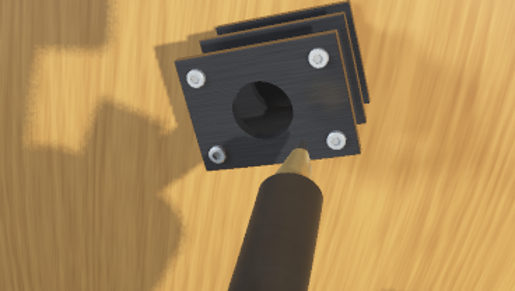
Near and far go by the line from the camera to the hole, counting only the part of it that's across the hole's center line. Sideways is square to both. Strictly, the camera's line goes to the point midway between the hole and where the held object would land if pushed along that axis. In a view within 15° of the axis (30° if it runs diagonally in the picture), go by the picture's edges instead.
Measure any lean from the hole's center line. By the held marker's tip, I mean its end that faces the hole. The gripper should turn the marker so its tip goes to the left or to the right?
So the tip goes to the right.

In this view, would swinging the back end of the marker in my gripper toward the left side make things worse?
No

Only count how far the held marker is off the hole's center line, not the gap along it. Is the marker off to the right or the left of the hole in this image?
The right

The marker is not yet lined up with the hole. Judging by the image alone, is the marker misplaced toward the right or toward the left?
Toward the right

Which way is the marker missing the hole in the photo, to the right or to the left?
It's missing it to the right.

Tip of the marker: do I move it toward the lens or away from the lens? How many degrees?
Away from the lens, 8°
